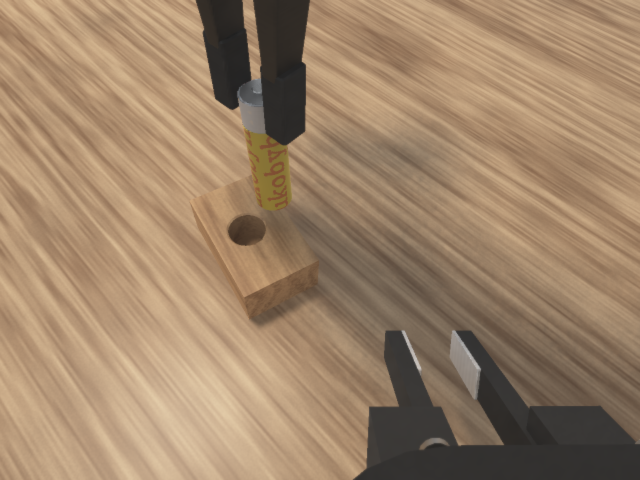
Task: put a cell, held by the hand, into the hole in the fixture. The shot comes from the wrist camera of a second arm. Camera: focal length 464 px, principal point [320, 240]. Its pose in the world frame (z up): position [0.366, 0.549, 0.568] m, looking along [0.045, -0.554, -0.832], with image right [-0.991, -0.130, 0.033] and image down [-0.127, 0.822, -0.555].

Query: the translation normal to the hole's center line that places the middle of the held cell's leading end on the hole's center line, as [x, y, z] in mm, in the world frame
[10.2, 9.2, 0.0]
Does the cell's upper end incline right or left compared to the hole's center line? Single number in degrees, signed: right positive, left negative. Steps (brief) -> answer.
Tip at [274, 197]
50 mm back along its center line: [259, 91]
If it were straight, that would be at [266, 95]
The difference has a component of 5.7 px left
At about 3.22 px/mm, that's 5.7 / 3.22 = 1.8 mm
Its upper end leans asin(1.8 / 50) = 2° that way, so its tip points right
Answer: -2
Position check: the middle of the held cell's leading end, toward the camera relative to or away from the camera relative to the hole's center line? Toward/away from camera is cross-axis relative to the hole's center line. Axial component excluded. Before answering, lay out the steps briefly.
Tip at [274, 197], hole at [246, 229]
Gap along the axis ≈ 11.2 mm
Pushed straight in, it lands at [275, 214]
Its miss has a component of 11.4 px away from the camera
Scale that way ≈ 1.95 px/mm
Offset = 11.4 / 1.95 = 5.8 mm
Answer: Away
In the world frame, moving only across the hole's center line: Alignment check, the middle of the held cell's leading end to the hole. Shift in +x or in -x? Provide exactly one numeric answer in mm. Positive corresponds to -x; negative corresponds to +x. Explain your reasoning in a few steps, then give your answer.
Move right ≈ -12.4 mm, along [-0.96, -0.29, 0.00]
Move away from the camera ≈ -5.9 mm, along [0.29, -0.96, 0.00]
x: -12.4 × -0.96 + -5.9 × 0.29 = 10.2 mm
Answer: -10.2
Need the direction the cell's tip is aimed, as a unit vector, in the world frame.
[-0.05, 0.04, -1.00]
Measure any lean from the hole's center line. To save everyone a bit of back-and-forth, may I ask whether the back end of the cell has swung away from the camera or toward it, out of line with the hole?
Away
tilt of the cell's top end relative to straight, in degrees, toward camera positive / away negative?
-3°
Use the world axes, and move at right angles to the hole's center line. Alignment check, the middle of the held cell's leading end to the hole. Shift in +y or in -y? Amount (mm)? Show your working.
Move right ≈ -12.4 mm, along [-0.96, -0.29, 0.00]
Move away from the camera ≈ -5.9 mm, along [0.29, -0.96, 0.00]
y: -12.4 × -0.29 + -5.9 × -0.96 = 9.3 mm
Answer: +y, 9.3 mm
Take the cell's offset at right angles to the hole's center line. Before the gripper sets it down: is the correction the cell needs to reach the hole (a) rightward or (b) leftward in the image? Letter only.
b
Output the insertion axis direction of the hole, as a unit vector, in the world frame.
[0.00, 0.00, -1.00]
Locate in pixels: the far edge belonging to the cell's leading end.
[272, 184]
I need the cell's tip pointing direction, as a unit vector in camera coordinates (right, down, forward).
[0.01, 0.59, 0.81]
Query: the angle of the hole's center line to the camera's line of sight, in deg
36°
